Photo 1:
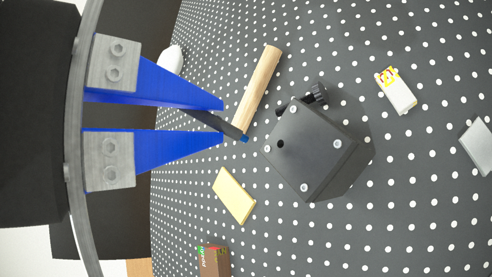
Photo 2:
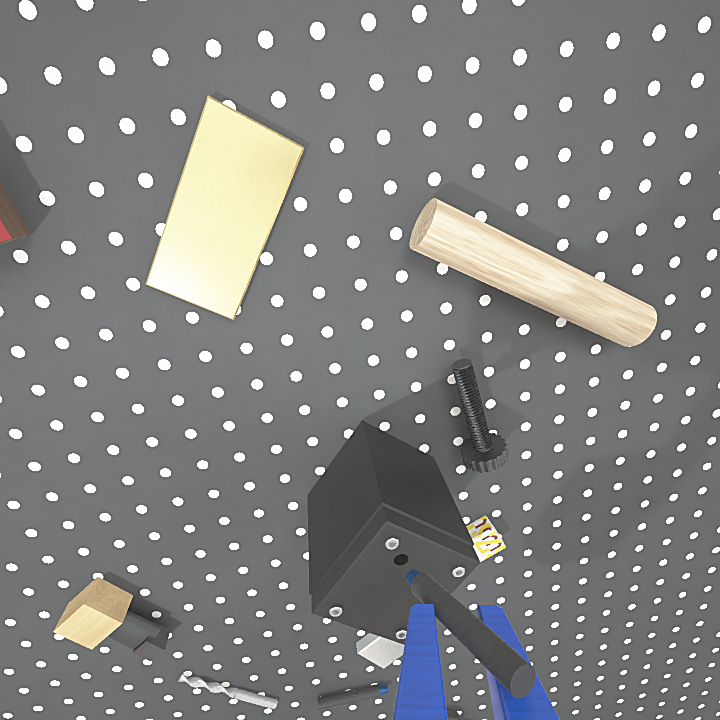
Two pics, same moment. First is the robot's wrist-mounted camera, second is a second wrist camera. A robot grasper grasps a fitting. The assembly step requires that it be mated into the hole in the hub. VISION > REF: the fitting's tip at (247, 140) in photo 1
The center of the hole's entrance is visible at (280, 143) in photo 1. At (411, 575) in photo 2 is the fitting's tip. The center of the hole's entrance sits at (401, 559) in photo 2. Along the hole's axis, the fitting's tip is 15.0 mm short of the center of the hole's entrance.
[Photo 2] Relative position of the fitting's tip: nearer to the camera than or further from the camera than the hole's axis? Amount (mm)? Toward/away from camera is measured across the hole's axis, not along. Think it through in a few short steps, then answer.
Photo 2: tip at (411, 575), hole at (401, 559)
Photo 1: tip at (247, 140), hole at (280, 143)
Let g be the gap along the axis, d the offset away from photo 2's camera, and s the offset to the right in photo 2
s ≈ 1.8 mm
In photo 2 it looks 4.4 mm out along the axis: 0.75 g + 0.66 d - 0.01 s = 4.4
In photo 1 it looks 17.4 mm out along the axis: 0.6 g - 0.74 d + 0.3 s = 17.4
Solving: g = 15.1 mm, d = -10.5 mm
So: 10.5 mm nearer

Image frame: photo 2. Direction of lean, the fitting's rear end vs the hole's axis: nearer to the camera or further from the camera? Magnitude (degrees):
15° nearer
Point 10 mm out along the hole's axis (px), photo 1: (268, 141)
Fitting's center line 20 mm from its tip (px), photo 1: (214, 121)
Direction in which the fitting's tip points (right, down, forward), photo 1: [0.81, 0.45, 0.37]
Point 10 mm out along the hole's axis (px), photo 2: (408, 587)
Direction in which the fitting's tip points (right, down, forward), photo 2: [-0.41, -0.05, 0.91]
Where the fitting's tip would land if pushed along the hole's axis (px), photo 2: (400, 533)
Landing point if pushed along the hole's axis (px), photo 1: (265, 144)

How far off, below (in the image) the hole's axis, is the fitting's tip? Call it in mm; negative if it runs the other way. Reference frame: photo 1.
2.0
